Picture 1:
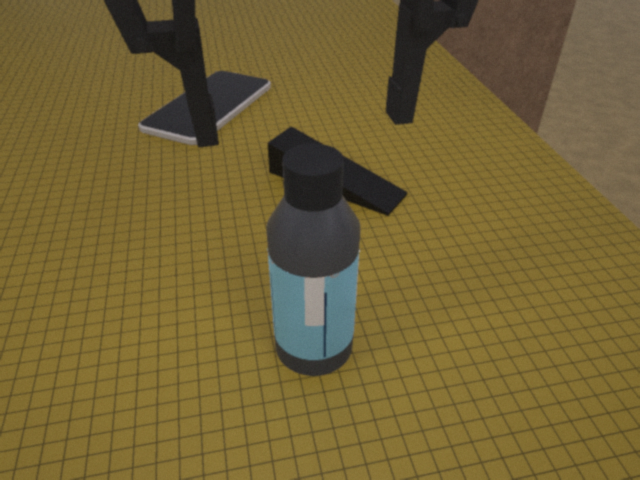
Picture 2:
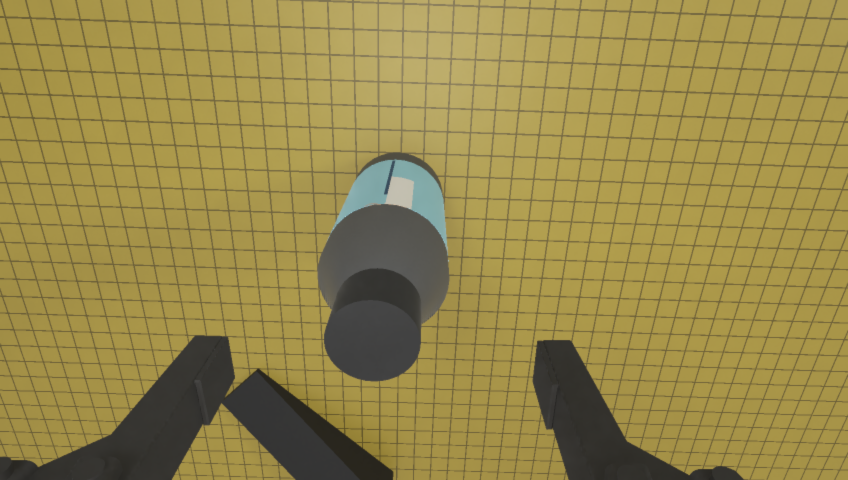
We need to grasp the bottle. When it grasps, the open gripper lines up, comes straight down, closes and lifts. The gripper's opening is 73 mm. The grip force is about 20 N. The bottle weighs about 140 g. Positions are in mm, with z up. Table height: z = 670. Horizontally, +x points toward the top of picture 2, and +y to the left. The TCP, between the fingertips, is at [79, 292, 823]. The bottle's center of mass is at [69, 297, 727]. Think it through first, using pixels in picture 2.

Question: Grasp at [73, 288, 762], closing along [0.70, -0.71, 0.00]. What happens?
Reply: Open fingertips: [339, 329] and [483, 199]
Their height above the table: 92 mm
Way in: clear.
The fingers overlap it by 39 mm from their tips.
Width at the pads: 45 mm
Once gripped, the pads press on it about 30° from head-on.
Weight: about 140 g
Center of mass: [390, 239], 3 mm horizontally from the middle of where it's gripped
The pads can hold that.
Answer: It's held firmly, and lifts cleanly.
